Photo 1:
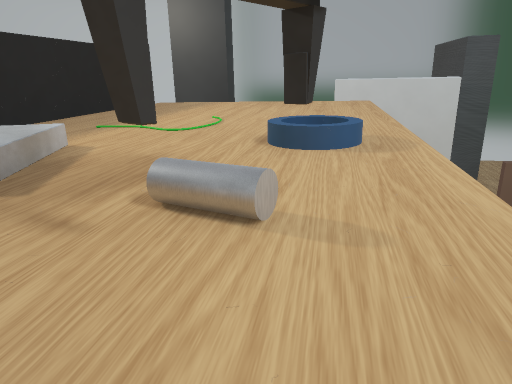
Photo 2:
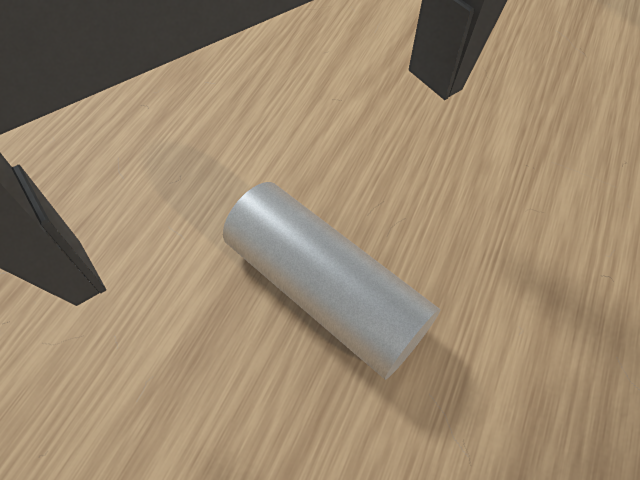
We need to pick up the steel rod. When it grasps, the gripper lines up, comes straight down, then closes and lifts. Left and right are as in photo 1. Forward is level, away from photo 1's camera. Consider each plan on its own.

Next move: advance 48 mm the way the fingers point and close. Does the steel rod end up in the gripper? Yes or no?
Yes

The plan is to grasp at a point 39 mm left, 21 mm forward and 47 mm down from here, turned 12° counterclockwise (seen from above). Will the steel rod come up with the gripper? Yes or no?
Yes

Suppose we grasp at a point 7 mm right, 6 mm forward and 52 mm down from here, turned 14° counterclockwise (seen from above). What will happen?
It's held firmly, and lifts cleanly.
